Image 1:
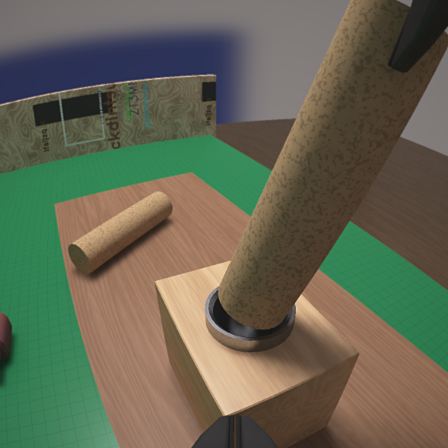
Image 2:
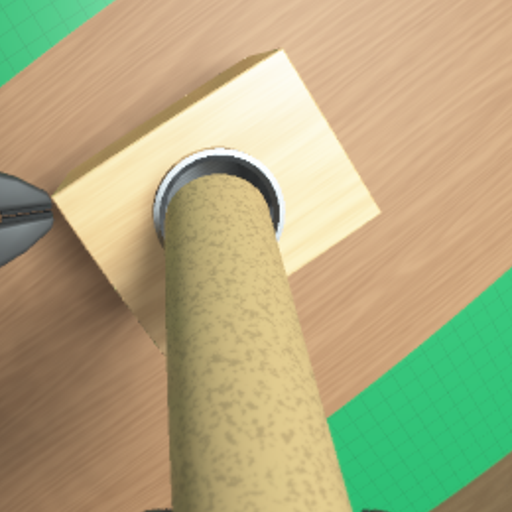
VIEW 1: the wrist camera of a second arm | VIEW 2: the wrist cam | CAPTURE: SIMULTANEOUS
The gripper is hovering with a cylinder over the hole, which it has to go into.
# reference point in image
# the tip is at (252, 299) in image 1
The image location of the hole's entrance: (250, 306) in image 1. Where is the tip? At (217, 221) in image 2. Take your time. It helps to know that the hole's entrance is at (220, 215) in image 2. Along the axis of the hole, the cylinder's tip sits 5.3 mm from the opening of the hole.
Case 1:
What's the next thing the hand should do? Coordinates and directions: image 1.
Swing the cylinder's tail end 19° to the left and 4° further from the camera, pivoting on its tip. Shift the cylinder 0.8 mm to the left and 1.5 mm further from the camera. Then push it straight in.
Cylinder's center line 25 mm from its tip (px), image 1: (276, 257)
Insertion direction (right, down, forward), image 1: [-0.02, 0.84, 0.53]
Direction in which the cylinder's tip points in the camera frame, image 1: [-0.34, 0.75, 0.57]
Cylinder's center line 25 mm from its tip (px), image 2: (223, 269)
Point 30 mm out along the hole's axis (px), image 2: (235, 235)
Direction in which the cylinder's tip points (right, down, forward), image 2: [-0.14, -0.42, 0.90]
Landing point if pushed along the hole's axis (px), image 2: (215, 218)
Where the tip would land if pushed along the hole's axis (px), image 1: (252, 308)
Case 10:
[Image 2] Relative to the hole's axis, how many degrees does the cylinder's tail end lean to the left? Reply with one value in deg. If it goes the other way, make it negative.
+3
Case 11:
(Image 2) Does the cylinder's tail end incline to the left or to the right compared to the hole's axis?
Left
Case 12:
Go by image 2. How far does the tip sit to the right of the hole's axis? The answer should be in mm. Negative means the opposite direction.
-1.5
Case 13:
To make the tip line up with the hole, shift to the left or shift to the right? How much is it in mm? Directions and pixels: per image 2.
1.5 mm right
